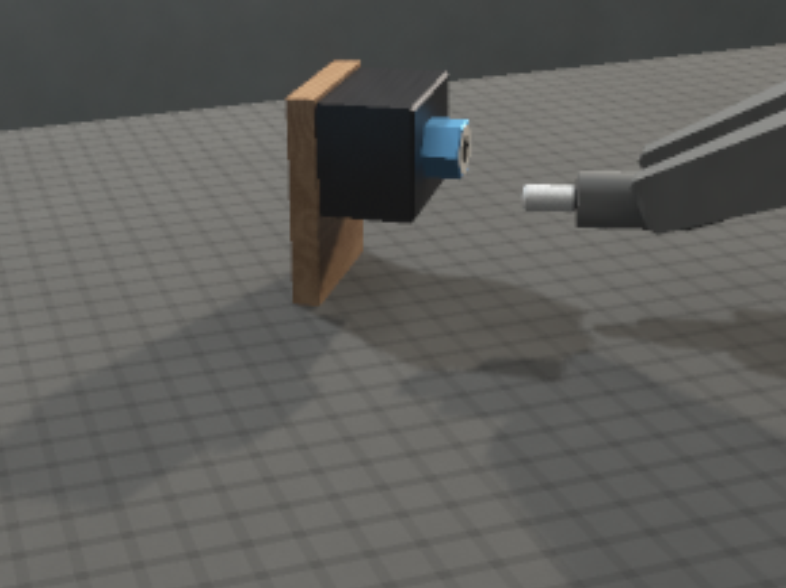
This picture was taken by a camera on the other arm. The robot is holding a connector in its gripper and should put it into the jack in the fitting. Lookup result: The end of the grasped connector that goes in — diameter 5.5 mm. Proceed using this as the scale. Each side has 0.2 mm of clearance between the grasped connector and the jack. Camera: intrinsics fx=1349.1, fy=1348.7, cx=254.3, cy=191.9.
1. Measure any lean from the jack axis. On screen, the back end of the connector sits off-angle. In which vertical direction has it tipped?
Up
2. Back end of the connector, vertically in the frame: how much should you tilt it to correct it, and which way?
3°, down
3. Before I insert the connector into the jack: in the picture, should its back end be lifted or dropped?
Dropped
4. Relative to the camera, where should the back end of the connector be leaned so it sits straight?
Toward the camera
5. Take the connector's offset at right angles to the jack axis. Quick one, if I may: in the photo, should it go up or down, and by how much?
Up, 9 mm
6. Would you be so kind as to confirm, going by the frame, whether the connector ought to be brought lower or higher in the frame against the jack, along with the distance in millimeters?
Higher, 9 mm
